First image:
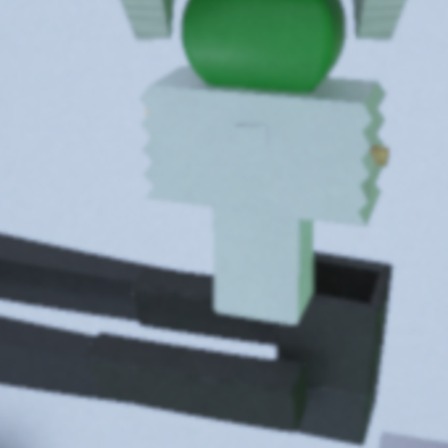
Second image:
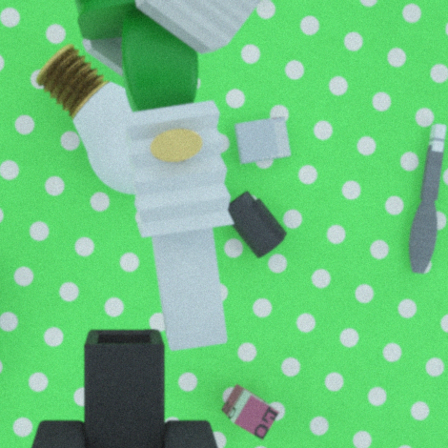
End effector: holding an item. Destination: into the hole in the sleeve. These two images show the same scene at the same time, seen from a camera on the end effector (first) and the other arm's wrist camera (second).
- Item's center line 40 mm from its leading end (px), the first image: (264, 61)
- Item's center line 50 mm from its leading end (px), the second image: (152, 34)

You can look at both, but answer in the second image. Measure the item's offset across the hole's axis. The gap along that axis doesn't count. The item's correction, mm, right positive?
-12.3 mm

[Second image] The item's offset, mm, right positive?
12.3 mm

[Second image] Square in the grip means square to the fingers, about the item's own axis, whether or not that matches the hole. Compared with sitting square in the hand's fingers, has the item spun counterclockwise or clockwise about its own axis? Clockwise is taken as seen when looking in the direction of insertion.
Clockwise

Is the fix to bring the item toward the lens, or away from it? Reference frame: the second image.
Away from the lens, 8.8 mm.

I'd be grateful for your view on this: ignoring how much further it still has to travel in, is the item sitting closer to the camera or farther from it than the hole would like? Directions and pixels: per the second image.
closer
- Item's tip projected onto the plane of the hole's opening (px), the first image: (264, 309)

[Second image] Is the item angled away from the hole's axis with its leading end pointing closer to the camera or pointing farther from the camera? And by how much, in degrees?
Farther, 2.9°

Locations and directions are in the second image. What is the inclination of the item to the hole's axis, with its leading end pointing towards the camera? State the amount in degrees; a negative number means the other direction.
-2.9
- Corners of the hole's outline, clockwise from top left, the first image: (304, 254), (381, 267), (371, 301), (289, 286)

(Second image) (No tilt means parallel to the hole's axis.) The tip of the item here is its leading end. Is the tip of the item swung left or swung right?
It's swung right.
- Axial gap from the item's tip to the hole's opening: 0.11 cm
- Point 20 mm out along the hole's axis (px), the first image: (342, 176)
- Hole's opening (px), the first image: (336, 277)
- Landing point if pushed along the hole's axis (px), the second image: (194, 344)
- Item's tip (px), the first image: (264, 304)
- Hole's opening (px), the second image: (124, 336)
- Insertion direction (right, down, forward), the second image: [0.00, 1.00, 0.08]
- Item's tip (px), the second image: (194, 338)
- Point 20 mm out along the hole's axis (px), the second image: (124, 225)

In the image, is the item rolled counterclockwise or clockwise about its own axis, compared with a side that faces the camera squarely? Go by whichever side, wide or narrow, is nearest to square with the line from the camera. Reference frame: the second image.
Counterclockwise
